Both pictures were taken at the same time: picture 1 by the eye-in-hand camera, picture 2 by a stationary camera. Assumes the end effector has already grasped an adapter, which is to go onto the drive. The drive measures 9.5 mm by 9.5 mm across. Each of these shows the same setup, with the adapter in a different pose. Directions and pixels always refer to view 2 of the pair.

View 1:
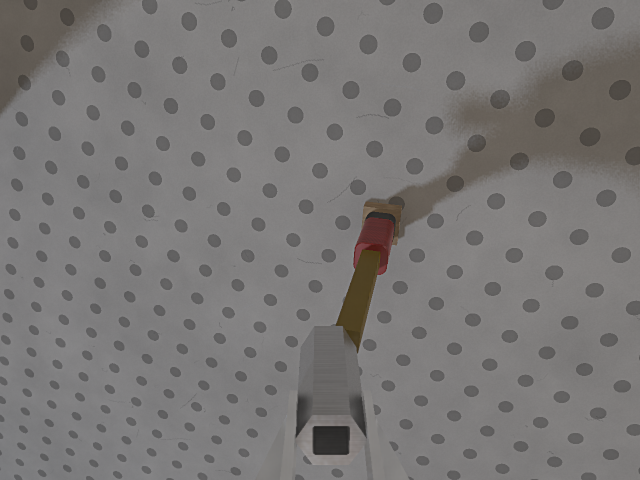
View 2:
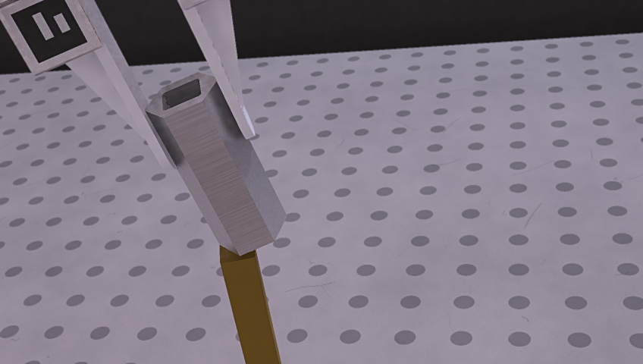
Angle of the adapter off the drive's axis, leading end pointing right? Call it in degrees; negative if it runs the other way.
13
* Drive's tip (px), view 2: (237, 250)

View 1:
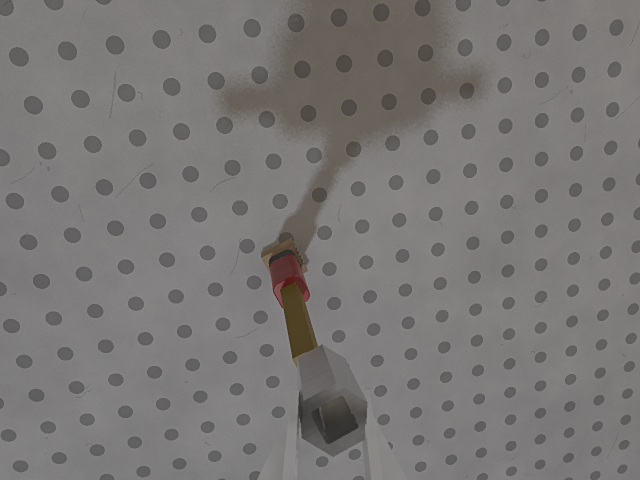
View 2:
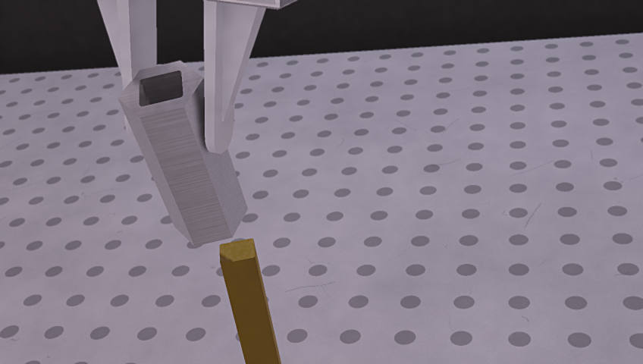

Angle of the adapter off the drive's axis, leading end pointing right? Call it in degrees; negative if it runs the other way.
5

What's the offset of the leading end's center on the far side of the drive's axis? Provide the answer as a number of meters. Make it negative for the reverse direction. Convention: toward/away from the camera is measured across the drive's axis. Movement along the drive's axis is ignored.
-0.0018
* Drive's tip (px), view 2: (237, 250)

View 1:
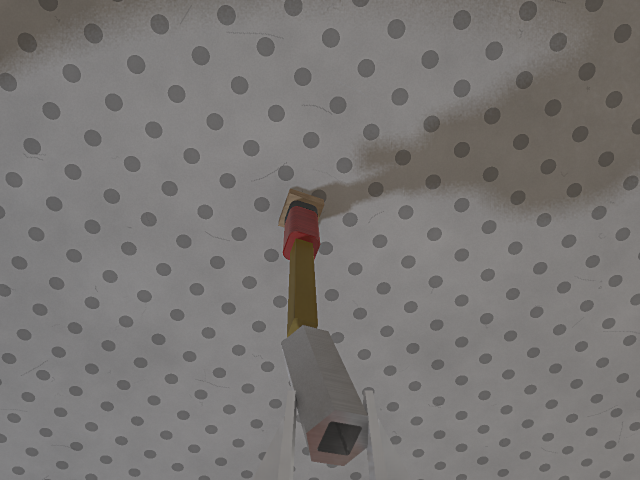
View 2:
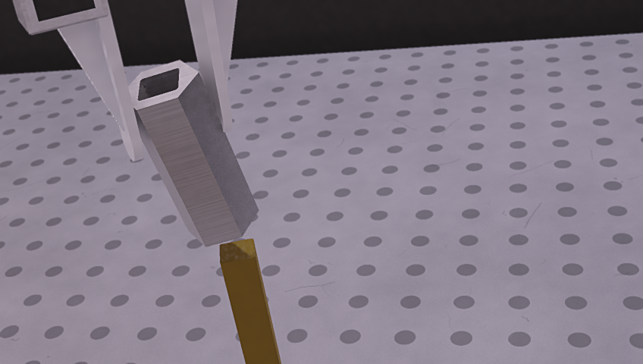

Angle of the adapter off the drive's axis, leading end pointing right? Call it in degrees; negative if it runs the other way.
9
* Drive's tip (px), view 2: (237, 250)

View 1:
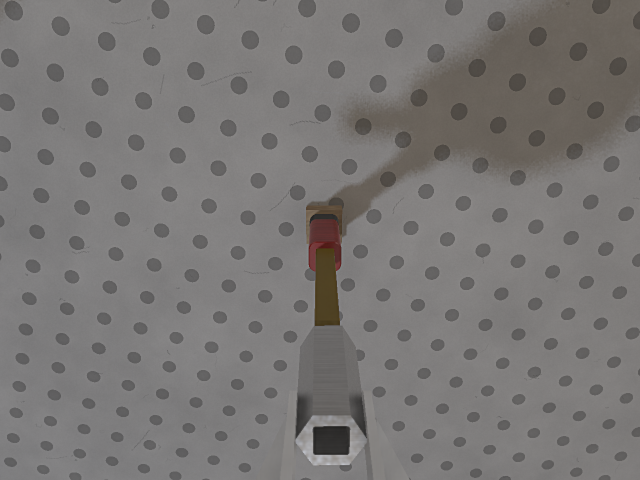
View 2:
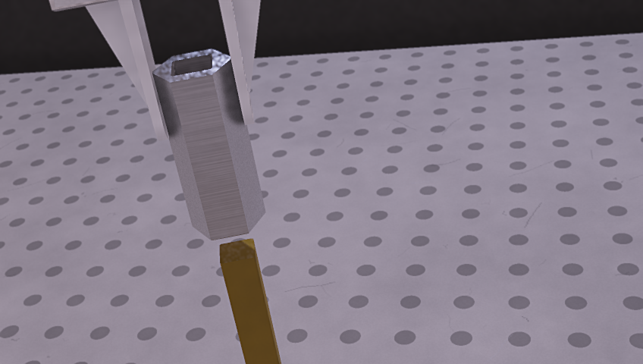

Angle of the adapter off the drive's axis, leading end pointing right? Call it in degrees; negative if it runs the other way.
0

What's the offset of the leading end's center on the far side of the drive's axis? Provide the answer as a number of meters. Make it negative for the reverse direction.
-0.0001
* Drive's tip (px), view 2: (237, 250)

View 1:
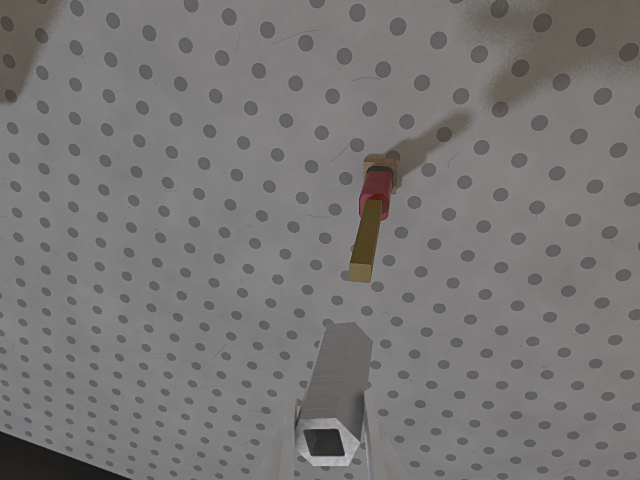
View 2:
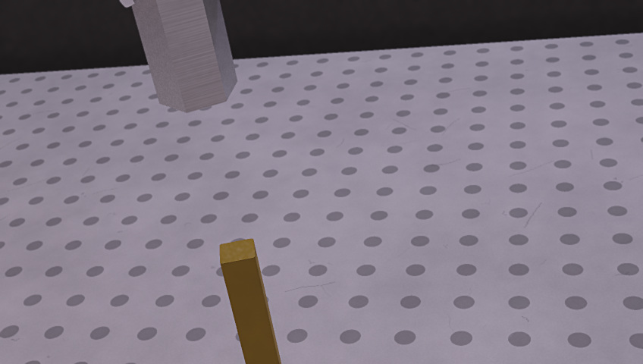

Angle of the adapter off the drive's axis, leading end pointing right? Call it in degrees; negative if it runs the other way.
1
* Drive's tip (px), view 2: (237, 250)
